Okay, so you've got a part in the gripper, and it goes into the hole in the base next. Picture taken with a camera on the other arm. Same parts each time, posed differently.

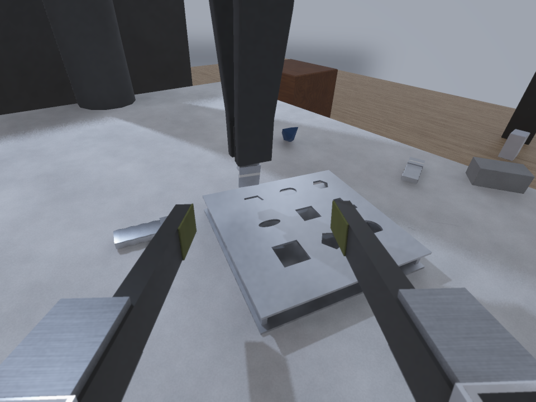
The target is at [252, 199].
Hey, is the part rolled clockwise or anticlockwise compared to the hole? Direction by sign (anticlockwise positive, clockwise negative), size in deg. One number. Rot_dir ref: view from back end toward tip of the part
-1
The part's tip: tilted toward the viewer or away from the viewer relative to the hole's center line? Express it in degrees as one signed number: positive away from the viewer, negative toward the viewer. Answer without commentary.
1
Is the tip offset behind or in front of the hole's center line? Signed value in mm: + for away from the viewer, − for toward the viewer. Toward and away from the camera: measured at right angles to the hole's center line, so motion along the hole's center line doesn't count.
-5.8
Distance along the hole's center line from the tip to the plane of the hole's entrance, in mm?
17.1 mm

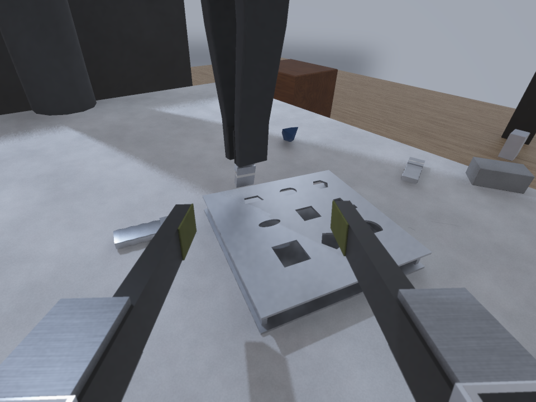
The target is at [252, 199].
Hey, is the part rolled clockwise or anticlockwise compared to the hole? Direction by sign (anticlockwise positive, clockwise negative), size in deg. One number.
9
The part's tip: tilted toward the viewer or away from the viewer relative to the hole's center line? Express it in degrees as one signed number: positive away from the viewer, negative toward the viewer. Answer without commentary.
-2
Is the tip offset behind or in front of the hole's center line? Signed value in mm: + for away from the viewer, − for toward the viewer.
7.8
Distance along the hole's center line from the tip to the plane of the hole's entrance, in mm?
8.4 mm

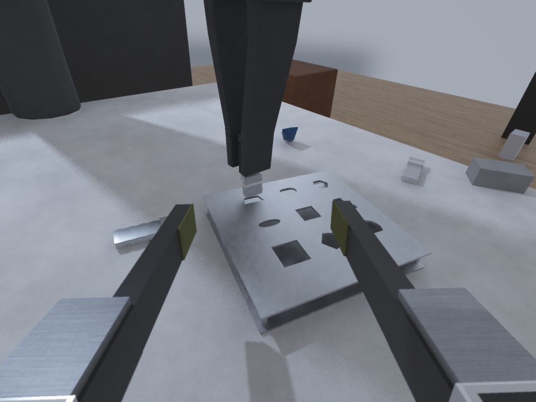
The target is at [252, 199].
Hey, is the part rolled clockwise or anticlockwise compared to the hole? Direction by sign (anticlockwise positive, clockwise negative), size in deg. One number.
13
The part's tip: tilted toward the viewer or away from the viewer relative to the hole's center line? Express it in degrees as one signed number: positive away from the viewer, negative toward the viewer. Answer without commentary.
-9
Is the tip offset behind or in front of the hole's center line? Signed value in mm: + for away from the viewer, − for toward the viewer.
2.5
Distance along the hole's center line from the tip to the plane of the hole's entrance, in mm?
3.0 mm

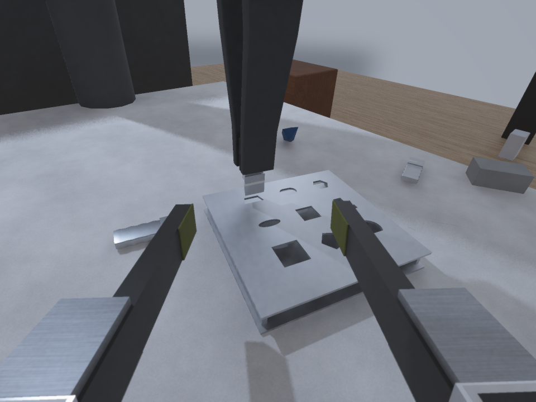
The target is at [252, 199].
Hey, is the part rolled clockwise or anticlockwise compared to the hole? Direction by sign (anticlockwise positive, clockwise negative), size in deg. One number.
0
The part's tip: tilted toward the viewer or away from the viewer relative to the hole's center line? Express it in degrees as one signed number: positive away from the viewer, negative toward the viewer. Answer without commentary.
0
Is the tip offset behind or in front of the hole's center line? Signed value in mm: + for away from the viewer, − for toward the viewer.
0.0
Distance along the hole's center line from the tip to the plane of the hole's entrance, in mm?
6.9 mm

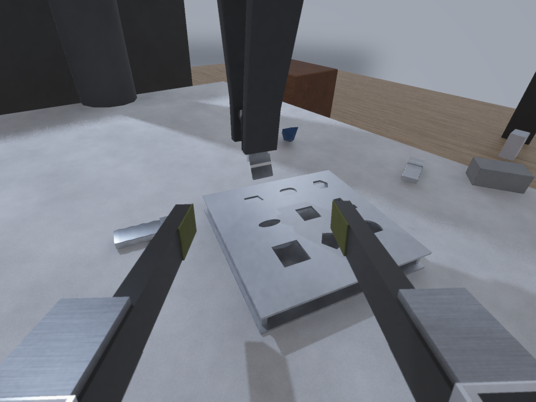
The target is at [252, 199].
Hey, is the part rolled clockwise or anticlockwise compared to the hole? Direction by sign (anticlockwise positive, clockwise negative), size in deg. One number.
0
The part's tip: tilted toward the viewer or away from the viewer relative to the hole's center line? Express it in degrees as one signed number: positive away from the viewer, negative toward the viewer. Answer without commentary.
-23
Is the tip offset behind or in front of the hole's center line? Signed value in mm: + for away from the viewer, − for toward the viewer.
-6.5
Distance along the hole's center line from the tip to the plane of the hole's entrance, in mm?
22.4 mm

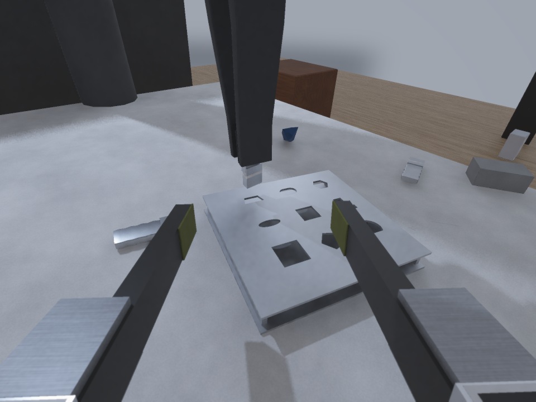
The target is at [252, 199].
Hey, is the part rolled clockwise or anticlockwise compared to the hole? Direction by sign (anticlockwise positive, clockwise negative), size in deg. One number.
20
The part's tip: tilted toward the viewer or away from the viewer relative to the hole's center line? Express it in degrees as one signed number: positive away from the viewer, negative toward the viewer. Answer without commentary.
-4
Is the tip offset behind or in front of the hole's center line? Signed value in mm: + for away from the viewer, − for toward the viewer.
6.0
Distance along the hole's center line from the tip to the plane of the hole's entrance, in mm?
9.4 mm

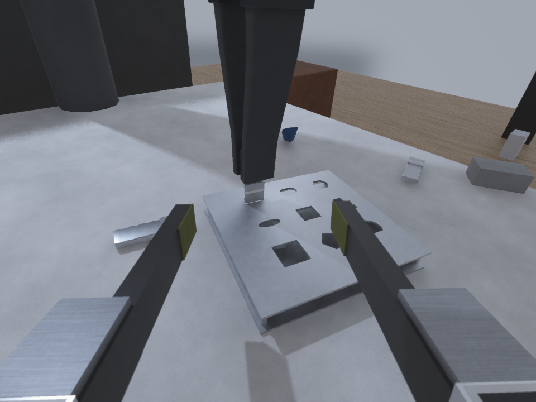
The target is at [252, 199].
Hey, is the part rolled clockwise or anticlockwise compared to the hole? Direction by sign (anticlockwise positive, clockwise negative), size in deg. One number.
0
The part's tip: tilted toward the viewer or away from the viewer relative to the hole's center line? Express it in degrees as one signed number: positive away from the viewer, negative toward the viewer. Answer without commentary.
0
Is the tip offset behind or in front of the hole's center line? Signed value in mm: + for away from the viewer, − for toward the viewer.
0.0
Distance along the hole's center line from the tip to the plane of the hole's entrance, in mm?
0.2 mm

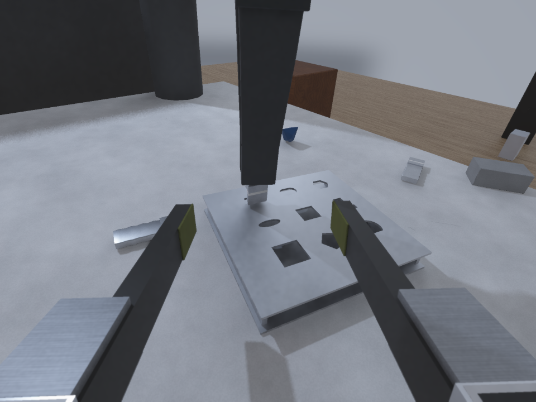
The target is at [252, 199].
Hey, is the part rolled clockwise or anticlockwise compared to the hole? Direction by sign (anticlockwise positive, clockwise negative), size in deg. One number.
2
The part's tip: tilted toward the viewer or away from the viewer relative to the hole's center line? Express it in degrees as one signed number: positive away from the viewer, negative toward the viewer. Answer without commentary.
1
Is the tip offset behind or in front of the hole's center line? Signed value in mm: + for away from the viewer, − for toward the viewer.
-4.2
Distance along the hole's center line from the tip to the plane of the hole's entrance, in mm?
1.8 mm
